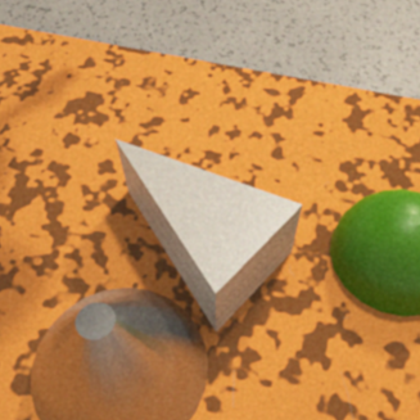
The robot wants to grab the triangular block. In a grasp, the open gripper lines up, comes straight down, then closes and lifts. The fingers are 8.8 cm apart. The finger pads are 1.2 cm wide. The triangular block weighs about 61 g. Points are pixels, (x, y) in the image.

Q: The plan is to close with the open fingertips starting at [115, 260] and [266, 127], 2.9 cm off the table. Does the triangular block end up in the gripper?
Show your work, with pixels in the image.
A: Way in: clear.
The fingers overlap it by 0.7 cm from their tips.
Width at the pads: 2.6 cm
Once gripped, the pads press on it about 20° from head-on.
Weight: about 61 g
Center of mass: [209, 232], 1.3 cm horizontally from the middle of where it's gripped
The pads can hold that.
Answer: Yes.
